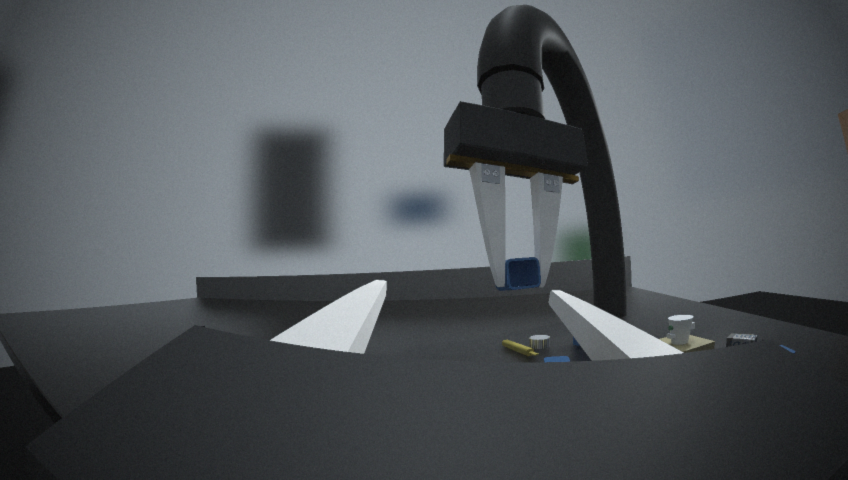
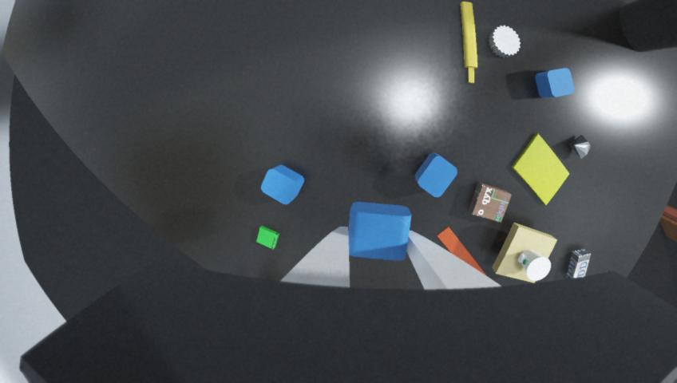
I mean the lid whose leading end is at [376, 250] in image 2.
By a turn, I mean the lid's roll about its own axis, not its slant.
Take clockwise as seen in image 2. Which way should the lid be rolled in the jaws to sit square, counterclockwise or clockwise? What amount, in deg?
7 degrees counterclockwise
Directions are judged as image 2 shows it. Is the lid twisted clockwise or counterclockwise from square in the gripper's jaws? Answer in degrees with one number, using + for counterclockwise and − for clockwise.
-7
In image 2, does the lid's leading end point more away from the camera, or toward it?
Away
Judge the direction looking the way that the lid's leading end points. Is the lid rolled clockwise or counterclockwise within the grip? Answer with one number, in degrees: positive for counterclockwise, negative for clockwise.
-7
